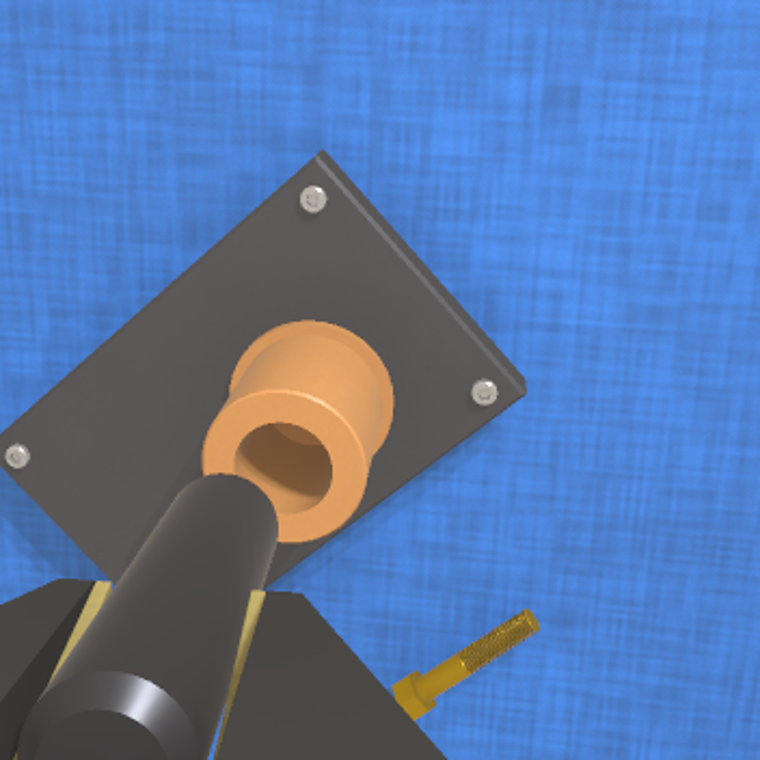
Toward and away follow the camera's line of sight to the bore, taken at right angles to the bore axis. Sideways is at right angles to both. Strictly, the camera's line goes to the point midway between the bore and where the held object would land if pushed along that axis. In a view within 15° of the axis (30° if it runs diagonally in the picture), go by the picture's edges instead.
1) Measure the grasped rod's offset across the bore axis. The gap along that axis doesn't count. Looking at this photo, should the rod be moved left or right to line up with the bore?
It should be moved right.
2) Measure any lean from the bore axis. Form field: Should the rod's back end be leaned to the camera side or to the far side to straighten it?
The back end should be leaned 10.6° to the far side.
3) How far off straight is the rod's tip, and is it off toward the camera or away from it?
10.6°, away from the camera
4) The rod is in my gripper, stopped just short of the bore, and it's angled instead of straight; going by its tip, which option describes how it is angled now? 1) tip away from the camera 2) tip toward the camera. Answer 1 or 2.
1
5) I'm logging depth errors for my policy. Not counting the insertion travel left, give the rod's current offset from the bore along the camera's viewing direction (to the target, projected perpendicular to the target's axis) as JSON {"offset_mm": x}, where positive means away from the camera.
{"offset_mm": -2.0}
